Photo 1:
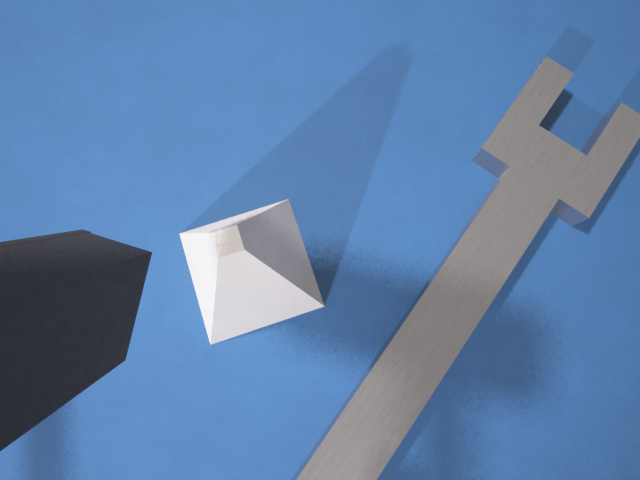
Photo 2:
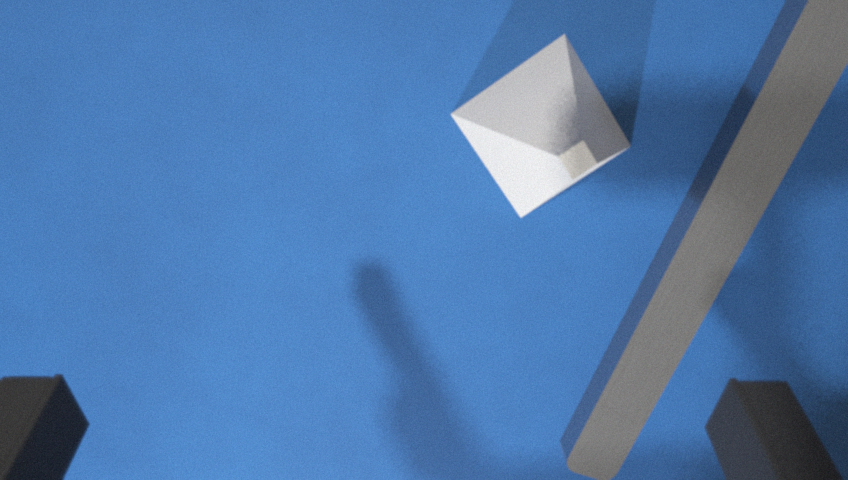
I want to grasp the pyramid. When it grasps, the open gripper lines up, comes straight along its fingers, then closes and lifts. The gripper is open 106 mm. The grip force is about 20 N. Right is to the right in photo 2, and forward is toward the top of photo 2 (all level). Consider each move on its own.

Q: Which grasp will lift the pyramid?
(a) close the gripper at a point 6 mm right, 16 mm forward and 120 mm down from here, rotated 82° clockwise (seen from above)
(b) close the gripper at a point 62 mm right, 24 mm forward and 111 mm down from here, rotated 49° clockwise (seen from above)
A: (b)

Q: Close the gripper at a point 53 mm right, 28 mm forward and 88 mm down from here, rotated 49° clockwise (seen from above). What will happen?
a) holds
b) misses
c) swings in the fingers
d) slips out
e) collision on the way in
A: a

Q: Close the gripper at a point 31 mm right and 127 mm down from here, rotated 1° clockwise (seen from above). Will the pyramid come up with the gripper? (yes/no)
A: no

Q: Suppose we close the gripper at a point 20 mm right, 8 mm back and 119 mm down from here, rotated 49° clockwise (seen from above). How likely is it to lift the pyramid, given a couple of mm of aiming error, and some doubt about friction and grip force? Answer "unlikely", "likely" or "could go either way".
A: unlikely

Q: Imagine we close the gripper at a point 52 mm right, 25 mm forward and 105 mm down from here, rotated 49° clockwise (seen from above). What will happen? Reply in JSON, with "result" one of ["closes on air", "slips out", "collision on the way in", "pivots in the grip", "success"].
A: {"result": "success"}
